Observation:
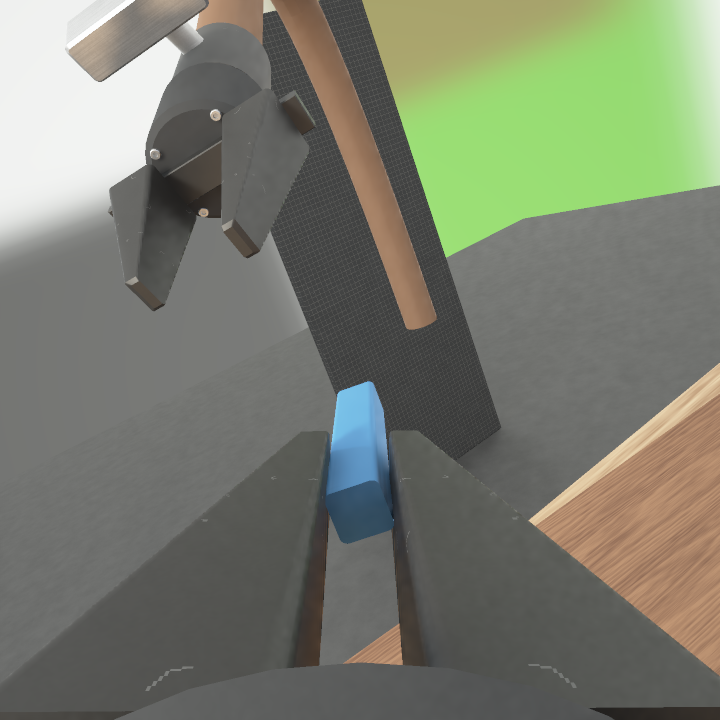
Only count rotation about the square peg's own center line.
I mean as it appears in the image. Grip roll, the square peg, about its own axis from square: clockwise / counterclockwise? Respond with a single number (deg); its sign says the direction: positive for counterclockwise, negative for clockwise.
+20
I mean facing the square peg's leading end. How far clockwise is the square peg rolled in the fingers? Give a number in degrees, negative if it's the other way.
+20
